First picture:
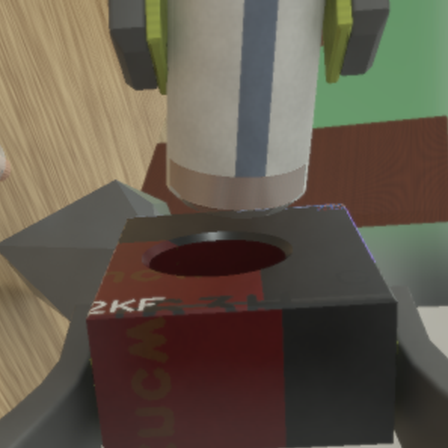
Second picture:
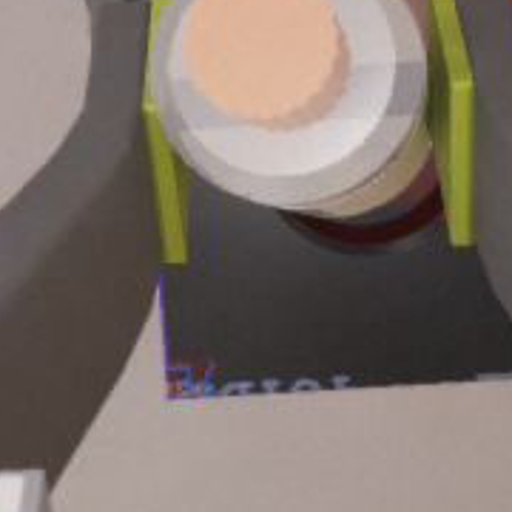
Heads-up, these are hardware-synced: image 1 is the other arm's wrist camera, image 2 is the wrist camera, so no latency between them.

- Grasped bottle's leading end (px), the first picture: (235, 196)
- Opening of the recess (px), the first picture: (216, 252)
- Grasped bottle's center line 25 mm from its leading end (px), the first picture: (244, 19)
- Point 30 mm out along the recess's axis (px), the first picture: (204, 53)
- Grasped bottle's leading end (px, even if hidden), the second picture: (334, 117)
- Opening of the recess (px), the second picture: (366, 146)
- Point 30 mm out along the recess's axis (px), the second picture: (381, 169)
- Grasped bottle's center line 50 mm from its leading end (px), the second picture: (272, 54)
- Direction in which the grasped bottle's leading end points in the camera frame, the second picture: [0.17, 0.07, 0.98]
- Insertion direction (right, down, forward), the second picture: [0.06, -0.07, 1.00]
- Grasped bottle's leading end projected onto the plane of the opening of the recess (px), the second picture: (332, 112)
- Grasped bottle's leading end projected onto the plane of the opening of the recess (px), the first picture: (238, 258)

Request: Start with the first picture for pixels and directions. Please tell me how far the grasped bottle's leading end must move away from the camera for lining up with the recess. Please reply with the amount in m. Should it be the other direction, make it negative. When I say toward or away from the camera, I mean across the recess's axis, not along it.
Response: 0.0040

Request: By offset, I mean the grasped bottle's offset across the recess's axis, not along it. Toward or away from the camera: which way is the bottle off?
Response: Toward the camera

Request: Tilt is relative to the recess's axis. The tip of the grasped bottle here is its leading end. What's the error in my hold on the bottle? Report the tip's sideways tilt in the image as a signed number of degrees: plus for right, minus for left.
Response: -6°

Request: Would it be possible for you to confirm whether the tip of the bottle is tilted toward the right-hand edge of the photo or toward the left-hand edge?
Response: It is tilted toward the left-hand edge.

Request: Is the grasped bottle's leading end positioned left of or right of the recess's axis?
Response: Right

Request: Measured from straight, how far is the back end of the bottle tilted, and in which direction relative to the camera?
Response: 8°, toward the camera

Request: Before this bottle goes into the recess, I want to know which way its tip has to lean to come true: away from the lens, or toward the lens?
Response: Toward the lens
